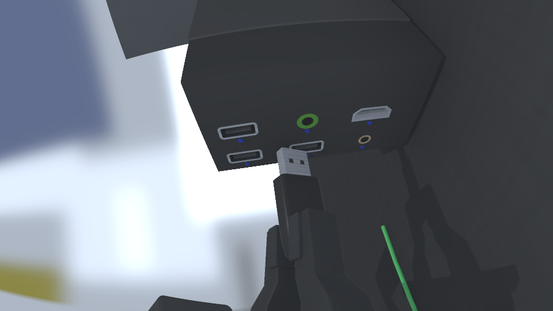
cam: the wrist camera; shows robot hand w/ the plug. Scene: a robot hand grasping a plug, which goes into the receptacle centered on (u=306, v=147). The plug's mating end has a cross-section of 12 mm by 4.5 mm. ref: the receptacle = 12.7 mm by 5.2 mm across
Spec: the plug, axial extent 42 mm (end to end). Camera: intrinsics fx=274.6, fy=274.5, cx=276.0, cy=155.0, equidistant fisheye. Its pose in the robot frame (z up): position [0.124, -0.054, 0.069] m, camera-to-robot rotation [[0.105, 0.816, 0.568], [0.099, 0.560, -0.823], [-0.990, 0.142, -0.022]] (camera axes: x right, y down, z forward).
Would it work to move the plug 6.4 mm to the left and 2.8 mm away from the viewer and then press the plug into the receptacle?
Not yet. That move goes the wrong way. Tilt the plug's rear end 9 degrees toward the viewer, pivoting on its tip. Twist it 33 degrees anticlockwise, as seen from its rear end. Shift the plug 6.4 mm to the right and 2.8 mm away from the viewer. Then push it straight in.
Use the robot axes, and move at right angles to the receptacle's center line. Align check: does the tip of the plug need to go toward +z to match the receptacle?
no
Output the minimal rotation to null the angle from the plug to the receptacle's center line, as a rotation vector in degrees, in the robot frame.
[0, 0, 9]
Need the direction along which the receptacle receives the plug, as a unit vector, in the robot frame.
[-0.35, -0.94, 0.00]
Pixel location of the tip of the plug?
(291, 151)
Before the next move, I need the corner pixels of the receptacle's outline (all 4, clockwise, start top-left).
(291, 146), (321, 141), (320, 149), (291, 153)
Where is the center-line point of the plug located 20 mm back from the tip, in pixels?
(299, 198)
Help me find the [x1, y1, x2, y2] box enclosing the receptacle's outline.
[291, 141, 321, 153]
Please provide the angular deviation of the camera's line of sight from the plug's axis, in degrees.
64 degrees
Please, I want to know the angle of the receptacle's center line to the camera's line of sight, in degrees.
55 degrees
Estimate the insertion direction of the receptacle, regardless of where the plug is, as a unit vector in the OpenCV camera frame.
[-0.13, -0.81, 0.57]
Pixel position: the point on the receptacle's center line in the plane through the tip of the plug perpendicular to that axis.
(307, 151)
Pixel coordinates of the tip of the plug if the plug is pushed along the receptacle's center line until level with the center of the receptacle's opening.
(290, 147)
